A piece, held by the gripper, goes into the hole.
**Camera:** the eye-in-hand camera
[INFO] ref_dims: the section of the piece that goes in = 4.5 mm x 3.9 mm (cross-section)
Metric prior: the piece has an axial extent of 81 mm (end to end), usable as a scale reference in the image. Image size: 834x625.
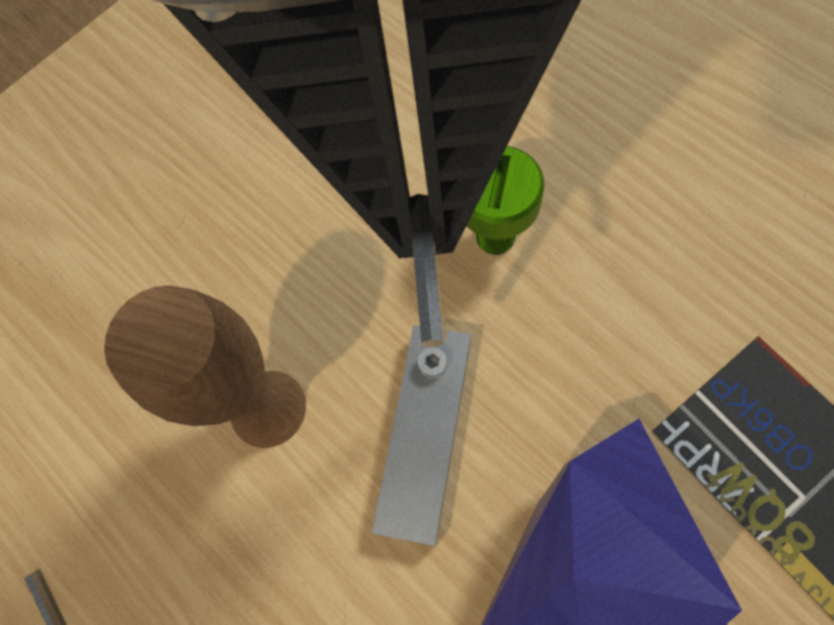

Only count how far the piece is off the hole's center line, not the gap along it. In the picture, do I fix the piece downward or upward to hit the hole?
Fix it upward in the picture.

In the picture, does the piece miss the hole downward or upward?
It misses downward in the picture.

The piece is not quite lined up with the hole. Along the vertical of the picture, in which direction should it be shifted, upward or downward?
Upward

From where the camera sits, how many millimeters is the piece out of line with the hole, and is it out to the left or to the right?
4.3 mm, to the right

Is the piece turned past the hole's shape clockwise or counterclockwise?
counterclockwise

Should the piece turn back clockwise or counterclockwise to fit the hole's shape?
clockwise
